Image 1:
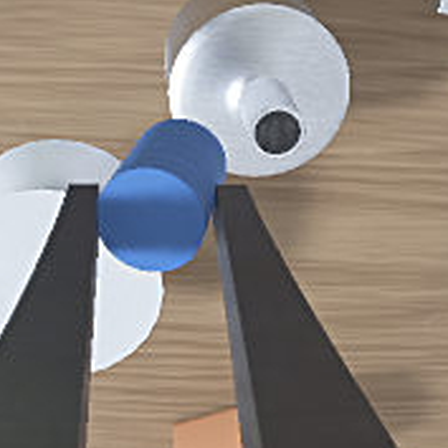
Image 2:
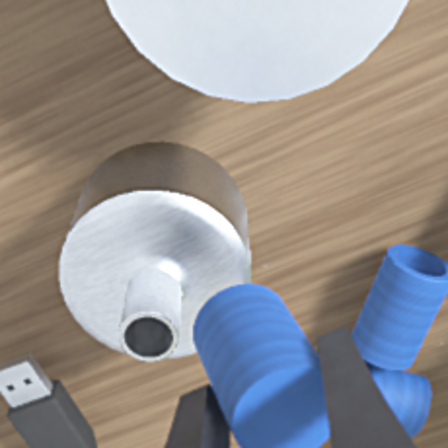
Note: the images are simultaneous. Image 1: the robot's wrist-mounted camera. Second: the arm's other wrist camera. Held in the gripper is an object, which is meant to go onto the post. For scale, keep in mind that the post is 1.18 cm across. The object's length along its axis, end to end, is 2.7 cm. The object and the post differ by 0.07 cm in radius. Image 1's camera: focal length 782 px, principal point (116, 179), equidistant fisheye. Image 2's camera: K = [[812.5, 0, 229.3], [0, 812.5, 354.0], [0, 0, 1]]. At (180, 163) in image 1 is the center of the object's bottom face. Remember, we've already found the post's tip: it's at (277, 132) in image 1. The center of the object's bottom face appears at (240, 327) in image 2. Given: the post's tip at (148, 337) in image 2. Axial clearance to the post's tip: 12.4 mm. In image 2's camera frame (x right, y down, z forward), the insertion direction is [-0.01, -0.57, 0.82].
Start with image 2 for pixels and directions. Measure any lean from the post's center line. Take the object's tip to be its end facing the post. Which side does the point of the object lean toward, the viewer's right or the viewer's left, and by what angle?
The viewer's left, 14°
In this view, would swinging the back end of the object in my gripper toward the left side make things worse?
No
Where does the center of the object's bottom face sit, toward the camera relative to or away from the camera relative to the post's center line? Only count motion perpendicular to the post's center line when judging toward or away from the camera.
Toward
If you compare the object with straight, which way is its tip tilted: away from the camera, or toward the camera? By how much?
Away from the camera, 3 degrees
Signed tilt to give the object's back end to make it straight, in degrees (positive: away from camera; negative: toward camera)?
+3°
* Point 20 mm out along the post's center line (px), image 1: (295, 177)
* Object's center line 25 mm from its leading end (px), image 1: (151, 217)
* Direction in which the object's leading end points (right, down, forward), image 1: [0.25, -0.35, 0.90]
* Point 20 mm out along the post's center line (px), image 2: (140, 400)
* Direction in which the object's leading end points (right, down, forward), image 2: [-0.26, -0.52, 0.81]
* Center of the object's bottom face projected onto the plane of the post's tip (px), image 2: (238, 291)
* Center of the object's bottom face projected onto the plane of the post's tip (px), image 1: (176, 136)
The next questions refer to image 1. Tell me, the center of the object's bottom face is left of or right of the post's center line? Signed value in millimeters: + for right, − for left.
-20
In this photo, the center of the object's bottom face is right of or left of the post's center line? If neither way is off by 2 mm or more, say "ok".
Left
